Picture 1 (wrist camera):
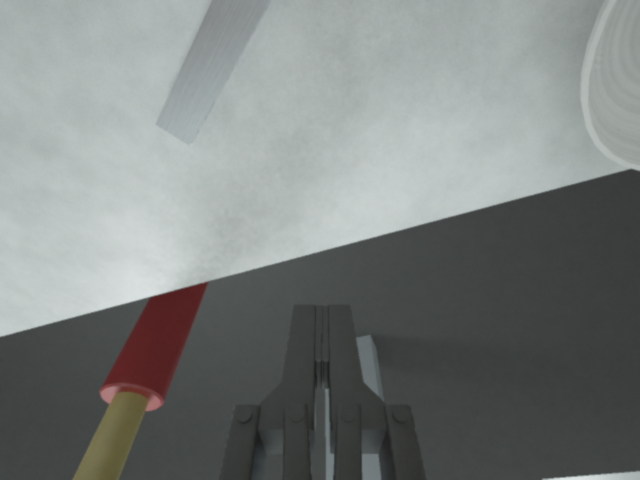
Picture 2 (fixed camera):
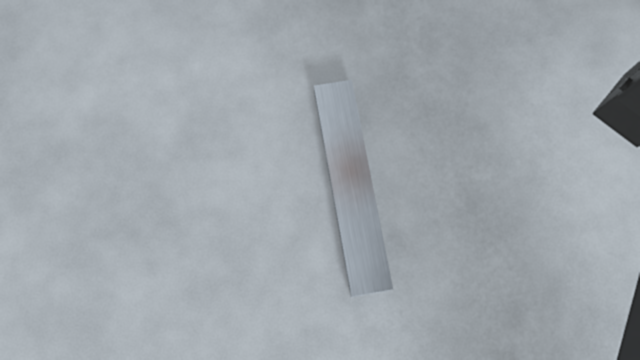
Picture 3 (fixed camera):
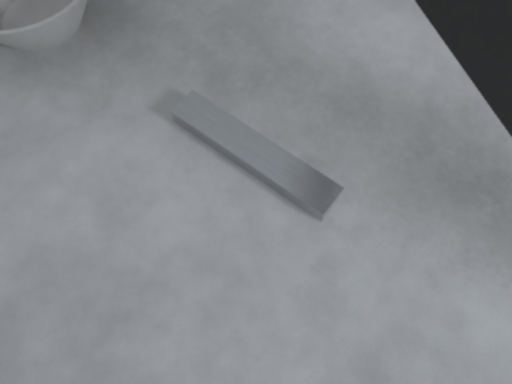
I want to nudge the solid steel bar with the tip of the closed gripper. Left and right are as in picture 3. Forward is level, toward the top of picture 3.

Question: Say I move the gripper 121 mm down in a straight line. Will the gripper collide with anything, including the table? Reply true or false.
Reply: false
